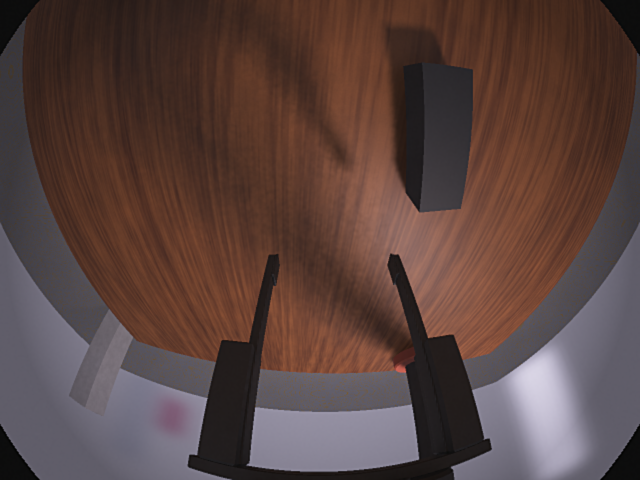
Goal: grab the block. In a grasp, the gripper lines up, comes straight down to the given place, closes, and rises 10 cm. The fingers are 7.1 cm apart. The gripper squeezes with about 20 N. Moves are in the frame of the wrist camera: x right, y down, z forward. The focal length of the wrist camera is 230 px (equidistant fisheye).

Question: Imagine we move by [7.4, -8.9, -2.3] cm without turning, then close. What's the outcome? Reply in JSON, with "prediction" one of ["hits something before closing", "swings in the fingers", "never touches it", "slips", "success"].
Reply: {"prediction": "success"}

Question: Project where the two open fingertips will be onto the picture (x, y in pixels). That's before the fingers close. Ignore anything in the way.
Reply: [397, 115] and [485, 132]

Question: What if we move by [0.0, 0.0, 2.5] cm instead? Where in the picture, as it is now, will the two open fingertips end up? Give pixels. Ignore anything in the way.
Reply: [285, 256] and [378, 256]

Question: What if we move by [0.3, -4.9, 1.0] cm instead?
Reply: [286, 187] and [387, 188]

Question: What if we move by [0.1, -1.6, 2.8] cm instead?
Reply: [287, 234] and [379, 234]

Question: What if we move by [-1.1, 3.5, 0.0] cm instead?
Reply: [264, 311] and [371, 311]
